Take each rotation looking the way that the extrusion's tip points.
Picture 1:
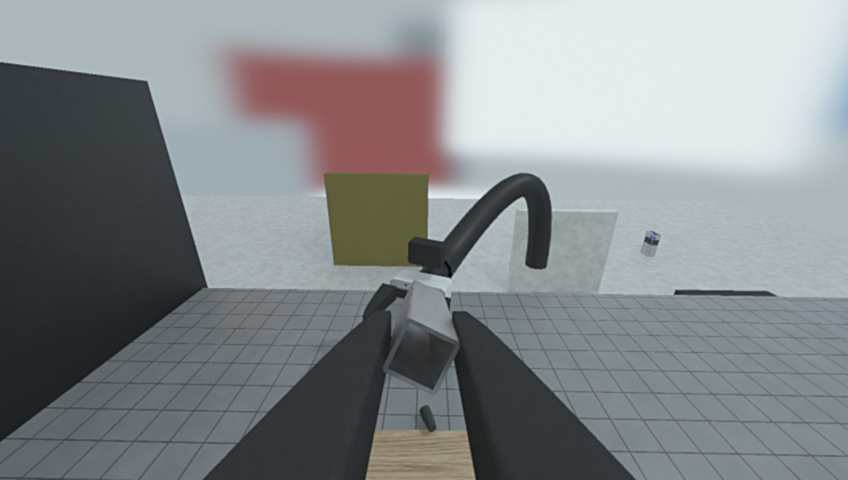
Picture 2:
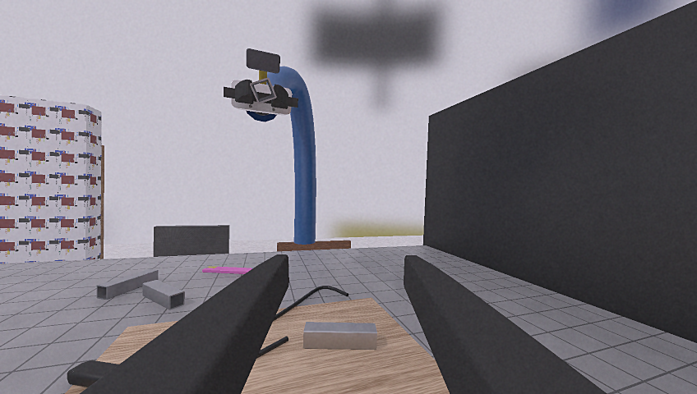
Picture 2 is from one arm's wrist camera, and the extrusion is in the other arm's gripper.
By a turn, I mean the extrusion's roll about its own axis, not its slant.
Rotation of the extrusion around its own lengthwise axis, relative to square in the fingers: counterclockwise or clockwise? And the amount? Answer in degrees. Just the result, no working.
26° clockwise
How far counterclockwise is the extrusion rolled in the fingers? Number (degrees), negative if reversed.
-26
